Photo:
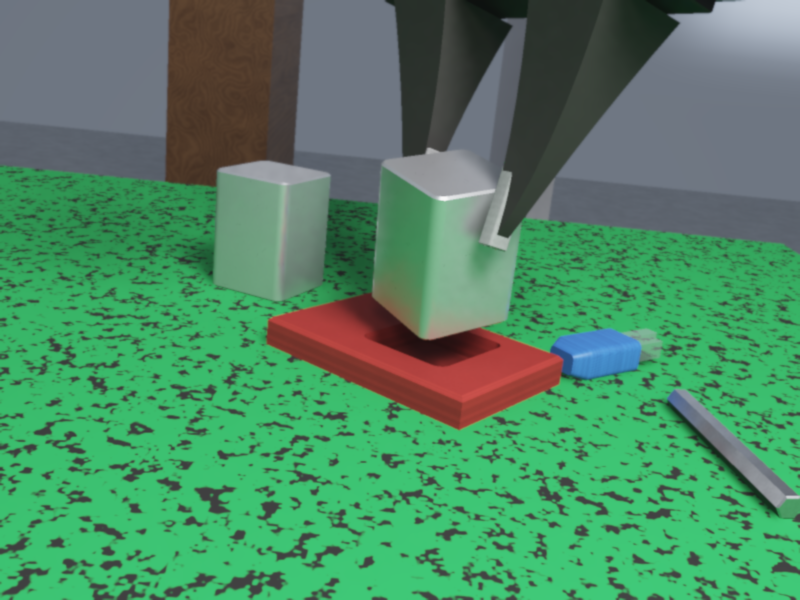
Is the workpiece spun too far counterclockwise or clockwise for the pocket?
Clockwise
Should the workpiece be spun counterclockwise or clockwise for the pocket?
Counterclockwise
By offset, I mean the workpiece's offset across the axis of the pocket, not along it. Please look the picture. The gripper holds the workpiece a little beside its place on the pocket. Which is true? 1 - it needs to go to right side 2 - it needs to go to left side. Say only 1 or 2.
2
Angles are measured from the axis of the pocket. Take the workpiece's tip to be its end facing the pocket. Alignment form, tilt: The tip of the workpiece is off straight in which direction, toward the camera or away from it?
The tip is off straight by 10.1° away from the camera.
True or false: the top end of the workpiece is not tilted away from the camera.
True
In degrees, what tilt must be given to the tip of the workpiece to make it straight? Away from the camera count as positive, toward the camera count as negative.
-10.1°
